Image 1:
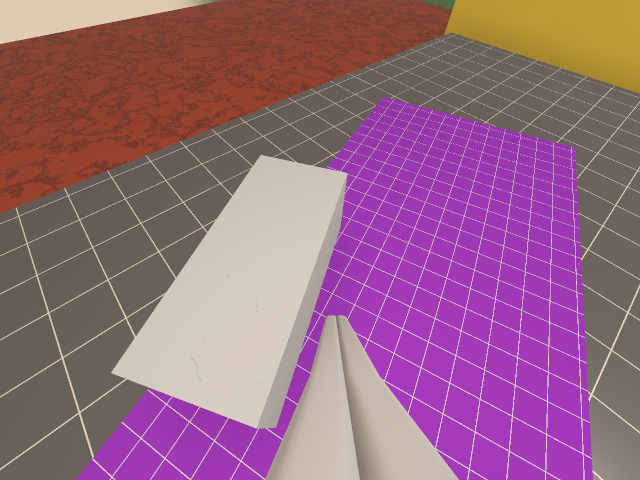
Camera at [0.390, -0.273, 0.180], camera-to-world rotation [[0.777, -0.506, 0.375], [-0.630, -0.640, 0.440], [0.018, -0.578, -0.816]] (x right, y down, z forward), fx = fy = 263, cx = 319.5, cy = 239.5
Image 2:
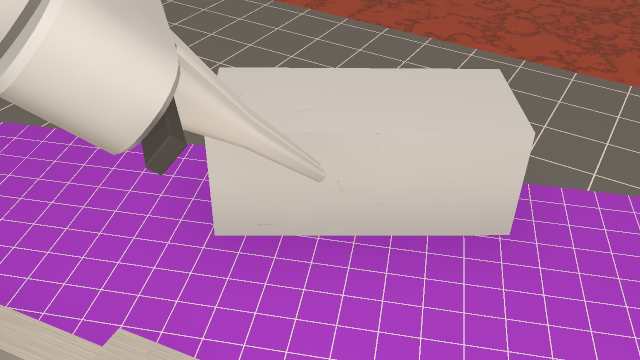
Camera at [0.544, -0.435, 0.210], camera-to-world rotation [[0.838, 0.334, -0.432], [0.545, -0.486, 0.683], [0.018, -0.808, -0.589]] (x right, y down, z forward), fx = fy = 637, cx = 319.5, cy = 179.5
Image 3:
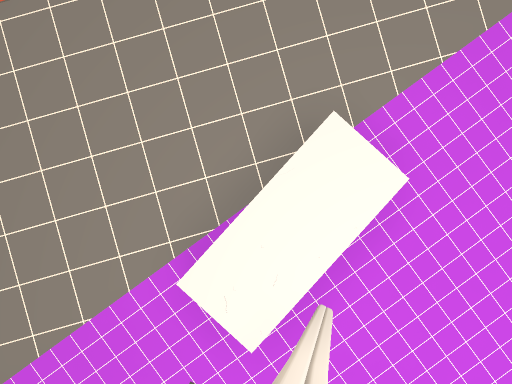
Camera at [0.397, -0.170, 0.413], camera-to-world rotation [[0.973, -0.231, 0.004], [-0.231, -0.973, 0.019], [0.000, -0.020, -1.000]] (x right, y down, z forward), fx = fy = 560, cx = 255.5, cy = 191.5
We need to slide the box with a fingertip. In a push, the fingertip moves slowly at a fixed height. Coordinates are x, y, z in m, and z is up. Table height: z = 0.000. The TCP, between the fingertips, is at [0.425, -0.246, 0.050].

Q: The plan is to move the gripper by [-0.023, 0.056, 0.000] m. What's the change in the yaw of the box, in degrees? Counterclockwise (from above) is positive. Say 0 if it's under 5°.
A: -23

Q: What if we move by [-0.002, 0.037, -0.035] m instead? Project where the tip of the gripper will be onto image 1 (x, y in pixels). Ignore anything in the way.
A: [293, 294]

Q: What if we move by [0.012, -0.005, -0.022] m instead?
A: [355, 325]

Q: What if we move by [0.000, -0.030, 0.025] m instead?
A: [393, 359]

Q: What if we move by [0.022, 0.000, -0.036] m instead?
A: [358, 316]

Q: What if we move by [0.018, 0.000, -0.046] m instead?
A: [351, 325]

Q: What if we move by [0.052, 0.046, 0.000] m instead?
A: [350, 214]
